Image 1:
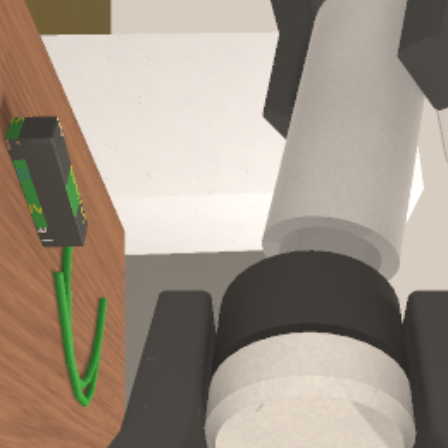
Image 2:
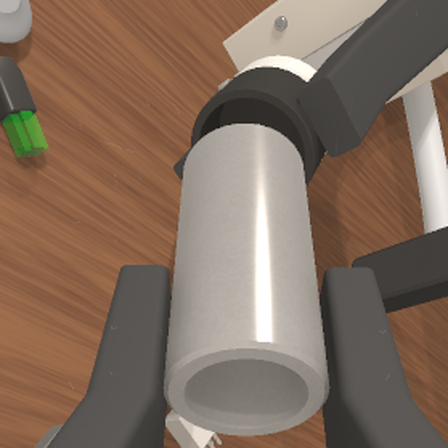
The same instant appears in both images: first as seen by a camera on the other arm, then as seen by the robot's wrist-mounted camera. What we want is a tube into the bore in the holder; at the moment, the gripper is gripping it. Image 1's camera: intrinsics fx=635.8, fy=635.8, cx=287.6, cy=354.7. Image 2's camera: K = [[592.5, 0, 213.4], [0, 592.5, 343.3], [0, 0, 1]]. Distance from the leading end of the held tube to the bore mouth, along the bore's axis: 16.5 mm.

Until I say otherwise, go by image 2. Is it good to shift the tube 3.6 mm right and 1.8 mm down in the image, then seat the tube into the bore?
No. That move goes the wrong way. Tilt the tube's rear end 19° left and 10° up in the image, pivoting on its leading end. Move the tube 3.6 mm left and 1.8 mm down in the image. Then push it straight in.
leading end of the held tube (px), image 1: (329, 256)
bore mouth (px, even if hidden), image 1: (309, 318)
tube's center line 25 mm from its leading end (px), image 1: (349, 155)
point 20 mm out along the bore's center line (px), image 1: (309, 247)
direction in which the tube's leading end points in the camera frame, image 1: [-0.19, 0.92, -0.35]
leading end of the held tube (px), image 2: (243, 178)
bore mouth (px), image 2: (250, 155)
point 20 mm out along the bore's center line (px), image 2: (223, 189)
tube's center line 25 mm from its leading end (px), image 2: (244, 252)
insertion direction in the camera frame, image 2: [0.36, -0.62, 0.70]
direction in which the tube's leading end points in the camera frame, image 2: [0.02, -0.78, 0.62]
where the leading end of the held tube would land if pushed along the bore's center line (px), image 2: (264, 150)
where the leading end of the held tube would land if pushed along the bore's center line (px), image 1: (331, 316)
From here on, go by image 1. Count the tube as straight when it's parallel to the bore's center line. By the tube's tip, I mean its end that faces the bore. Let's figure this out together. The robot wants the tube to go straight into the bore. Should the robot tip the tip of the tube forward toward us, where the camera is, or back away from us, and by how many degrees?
Forward toward us, 19 degrees.
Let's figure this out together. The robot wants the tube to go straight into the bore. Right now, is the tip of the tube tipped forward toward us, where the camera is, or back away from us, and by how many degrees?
Back away from us, 19 degrees.
